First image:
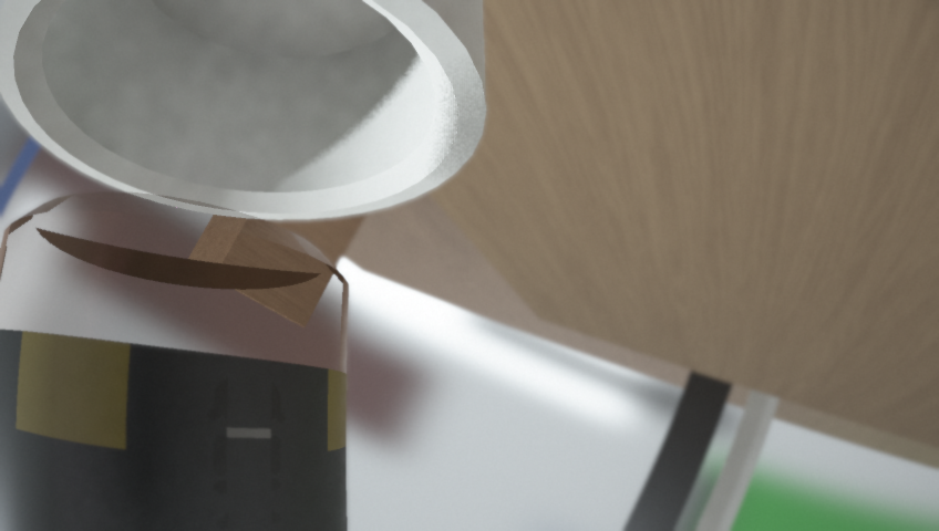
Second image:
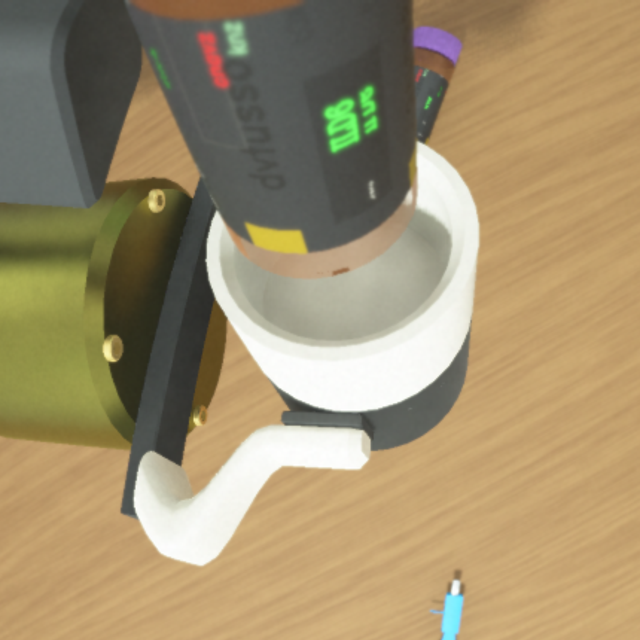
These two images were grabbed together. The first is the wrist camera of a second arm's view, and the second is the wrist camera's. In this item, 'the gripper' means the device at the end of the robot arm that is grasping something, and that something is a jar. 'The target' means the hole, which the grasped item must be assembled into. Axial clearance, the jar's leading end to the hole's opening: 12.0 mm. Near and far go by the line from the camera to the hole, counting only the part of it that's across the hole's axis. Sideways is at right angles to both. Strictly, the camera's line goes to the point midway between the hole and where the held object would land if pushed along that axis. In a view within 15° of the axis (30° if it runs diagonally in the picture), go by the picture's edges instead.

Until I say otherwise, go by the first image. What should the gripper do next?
It's lined up and straight, so guide it straight in.
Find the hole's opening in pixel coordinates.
[226, 128]
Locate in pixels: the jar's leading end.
[177, 253]
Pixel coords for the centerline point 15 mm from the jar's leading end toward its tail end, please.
[162, 441]
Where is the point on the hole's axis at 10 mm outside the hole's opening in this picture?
[207, 233]
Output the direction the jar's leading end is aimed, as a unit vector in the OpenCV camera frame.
[-0.01, -0.96, 0.27]
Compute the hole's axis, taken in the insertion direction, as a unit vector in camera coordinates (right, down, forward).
[-0.01, -0.96, 0.27]
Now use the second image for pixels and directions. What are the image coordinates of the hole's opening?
[339, 231]
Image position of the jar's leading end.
[321, 200]
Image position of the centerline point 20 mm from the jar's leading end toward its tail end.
[299, 108]
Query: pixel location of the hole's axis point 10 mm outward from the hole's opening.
[331, 196]
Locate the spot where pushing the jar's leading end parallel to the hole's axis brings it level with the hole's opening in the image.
[332, 242]
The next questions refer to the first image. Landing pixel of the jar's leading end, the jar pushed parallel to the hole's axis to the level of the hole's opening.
[202, 125]
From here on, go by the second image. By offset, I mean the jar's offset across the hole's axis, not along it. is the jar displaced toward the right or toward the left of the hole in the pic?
toward the left
